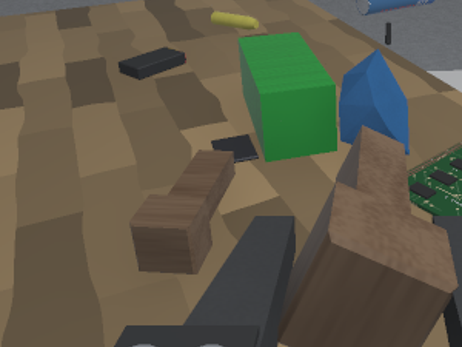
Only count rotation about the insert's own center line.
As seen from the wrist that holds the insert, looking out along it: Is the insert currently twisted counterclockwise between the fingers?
No

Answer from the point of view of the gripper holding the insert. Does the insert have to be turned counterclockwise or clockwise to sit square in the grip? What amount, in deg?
25° counterclockwise

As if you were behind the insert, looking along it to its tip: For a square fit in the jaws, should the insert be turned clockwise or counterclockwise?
Counterclockwise

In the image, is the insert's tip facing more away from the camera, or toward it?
Away
